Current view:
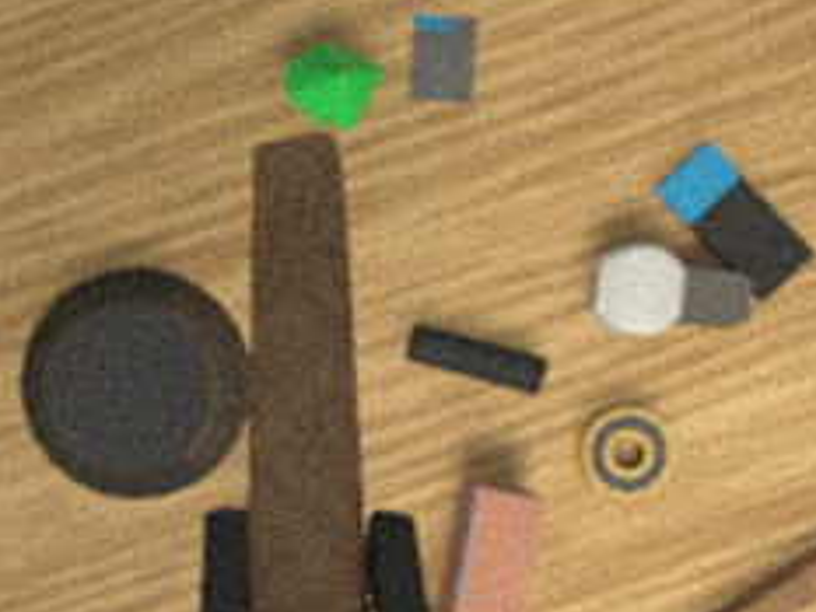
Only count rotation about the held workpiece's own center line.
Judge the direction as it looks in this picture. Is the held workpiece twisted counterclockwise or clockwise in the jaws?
Counterclockwise
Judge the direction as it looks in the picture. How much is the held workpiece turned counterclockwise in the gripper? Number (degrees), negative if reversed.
+13
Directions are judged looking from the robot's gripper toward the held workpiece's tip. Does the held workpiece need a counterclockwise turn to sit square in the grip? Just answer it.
No
